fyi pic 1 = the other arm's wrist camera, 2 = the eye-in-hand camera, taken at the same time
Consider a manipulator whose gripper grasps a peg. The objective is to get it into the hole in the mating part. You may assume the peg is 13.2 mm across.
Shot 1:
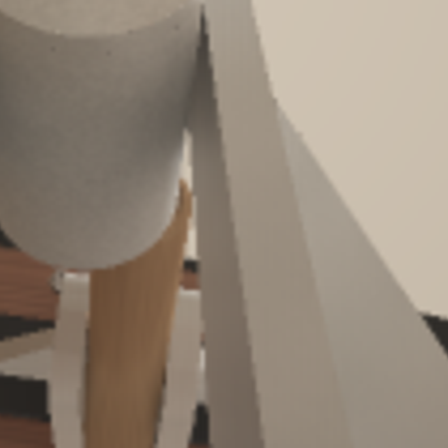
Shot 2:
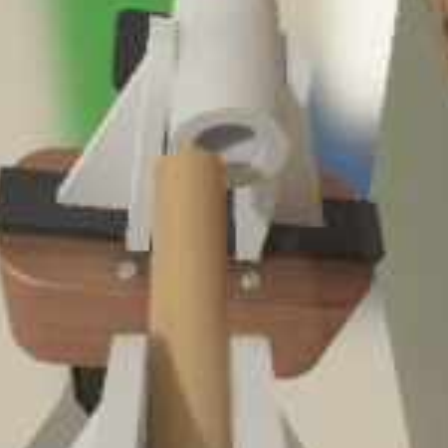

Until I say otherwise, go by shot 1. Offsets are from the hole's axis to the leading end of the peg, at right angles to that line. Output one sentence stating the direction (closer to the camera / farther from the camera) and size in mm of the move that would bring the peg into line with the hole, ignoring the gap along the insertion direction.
Move it 3 mm closer to the camera.
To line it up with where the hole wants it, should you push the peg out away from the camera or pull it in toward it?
Pull in
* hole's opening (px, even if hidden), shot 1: [83, 181]
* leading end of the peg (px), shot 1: [143, 194]
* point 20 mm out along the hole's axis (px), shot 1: [82, 264]
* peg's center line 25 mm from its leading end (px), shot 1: [133, 288]
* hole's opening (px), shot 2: [228, 151]
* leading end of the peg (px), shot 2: [189, 165]
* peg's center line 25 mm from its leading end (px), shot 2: [189, 279]
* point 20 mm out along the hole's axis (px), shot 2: [229, 235]
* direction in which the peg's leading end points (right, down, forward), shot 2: [0.01, -0.88, 0.48]
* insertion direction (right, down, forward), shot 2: [0.02, -0.88, 0.48]
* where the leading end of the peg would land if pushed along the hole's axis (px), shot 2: [189, 138]
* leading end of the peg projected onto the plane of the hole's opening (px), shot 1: [146, 165]
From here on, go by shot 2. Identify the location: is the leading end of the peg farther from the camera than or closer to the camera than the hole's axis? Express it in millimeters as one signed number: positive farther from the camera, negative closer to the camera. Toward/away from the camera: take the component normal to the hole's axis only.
-4
